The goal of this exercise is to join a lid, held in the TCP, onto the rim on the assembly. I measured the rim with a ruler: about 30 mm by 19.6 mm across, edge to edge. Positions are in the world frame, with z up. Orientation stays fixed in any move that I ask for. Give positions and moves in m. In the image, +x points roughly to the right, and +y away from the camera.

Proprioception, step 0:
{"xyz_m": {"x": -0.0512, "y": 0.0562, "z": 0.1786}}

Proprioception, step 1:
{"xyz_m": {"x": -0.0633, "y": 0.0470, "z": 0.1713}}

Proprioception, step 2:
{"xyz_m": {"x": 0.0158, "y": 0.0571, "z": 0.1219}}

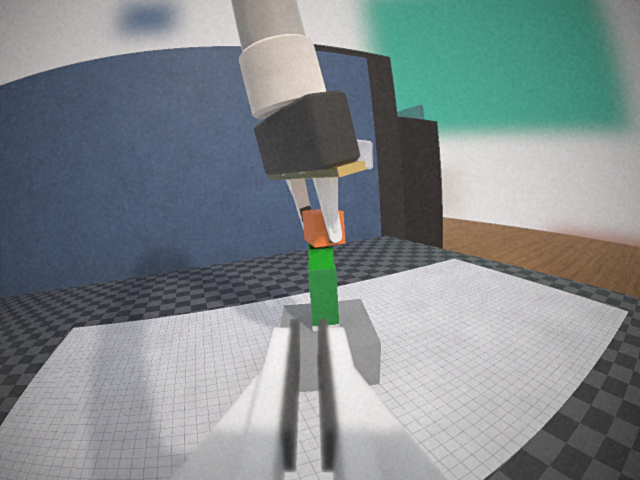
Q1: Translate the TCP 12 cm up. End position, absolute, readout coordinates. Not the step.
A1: {"x": 0.0158, "y": 0.0571, "z": 0.2419}
